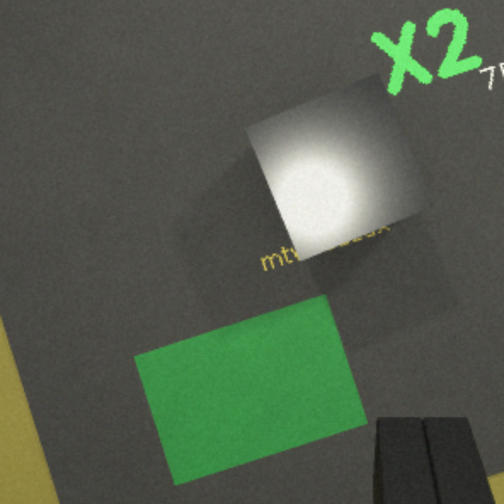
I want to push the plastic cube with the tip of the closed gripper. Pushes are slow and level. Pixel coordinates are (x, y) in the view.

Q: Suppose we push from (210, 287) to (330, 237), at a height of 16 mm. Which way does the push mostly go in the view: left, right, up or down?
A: right

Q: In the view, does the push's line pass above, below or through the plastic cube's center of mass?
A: Below it

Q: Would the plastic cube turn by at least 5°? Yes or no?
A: Yes
